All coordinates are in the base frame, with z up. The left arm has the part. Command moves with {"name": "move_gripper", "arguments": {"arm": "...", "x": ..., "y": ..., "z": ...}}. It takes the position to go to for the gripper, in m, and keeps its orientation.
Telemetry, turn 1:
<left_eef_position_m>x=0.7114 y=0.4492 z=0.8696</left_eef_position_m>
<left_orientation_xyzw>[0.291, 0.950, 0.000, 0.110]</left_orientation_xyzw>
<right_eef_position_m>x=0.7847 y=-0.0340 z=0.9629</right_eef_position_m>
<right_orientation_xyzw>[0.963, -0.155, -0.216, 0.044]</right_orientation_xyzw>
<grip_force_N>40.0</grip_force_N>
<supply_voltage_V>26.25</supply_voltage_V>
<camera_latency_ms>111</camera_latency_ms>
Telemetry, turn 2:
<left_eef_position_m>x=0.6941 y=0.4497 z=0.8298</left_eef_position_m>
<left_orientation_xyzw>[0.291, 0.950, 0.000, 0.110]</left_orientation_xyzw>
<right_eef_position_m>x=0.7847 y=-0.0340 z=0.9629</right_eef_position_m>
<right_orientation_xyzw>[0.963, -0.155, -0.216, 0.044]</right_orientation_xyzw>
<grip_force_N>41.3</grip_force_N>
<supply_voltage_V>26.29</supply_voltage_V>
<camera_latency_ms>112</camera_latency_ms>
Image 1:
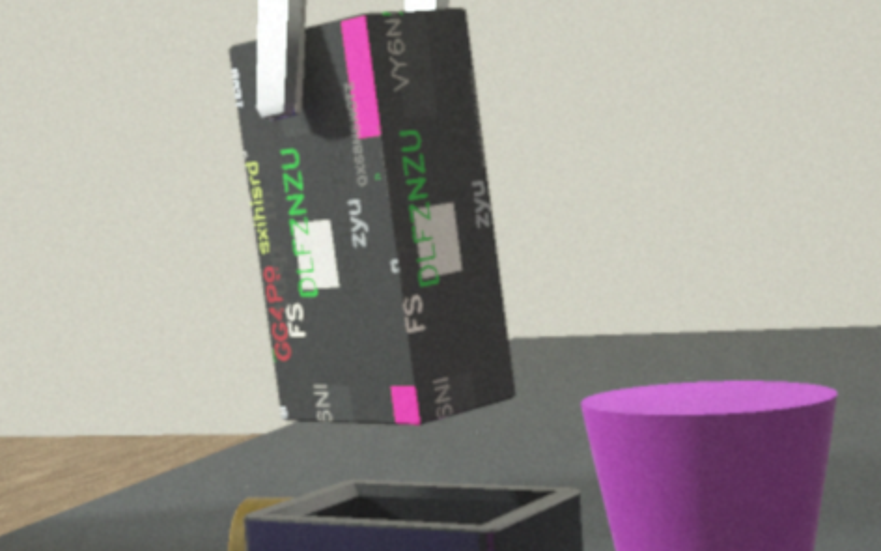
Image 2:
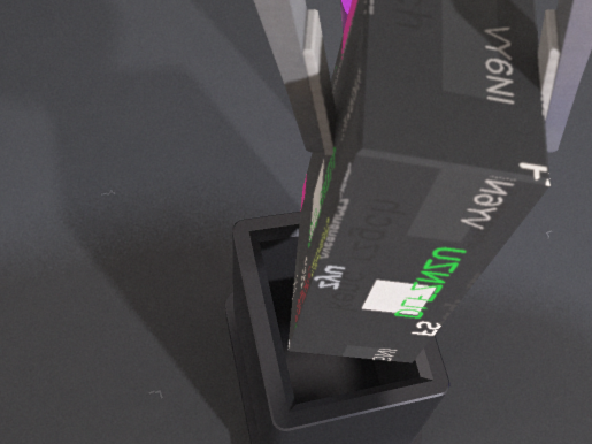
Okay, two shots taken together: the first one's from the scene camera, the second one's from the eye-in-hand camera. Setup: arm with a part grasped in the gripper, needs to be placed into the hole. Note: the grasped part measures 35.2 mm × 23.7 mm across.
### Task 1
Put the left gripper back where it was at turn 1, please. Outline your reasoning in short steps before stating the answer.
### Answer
Now at x=0.6941 y=0.4497 z=0.8298
Move by x=0.0173 y=-0.0005 z=0.0398
x: 0.6941 + 0.0173 = 0.7114
y: 0.4497 - 0.0005 = 0.4492
z: 0.8298 + 0.0398 = 0.8696
Answer: {"name": "move_gripper", "arguments": {"arm": "left", "x": 0.7114, "y": 0.4492, "z": 0.8696}}
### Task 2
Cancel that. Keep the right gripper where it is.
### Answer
{"name": "move_gripper", "arguments": {"arm": "right", "x": 0.7847, "y": -0.0340, "z": 0.9629}}
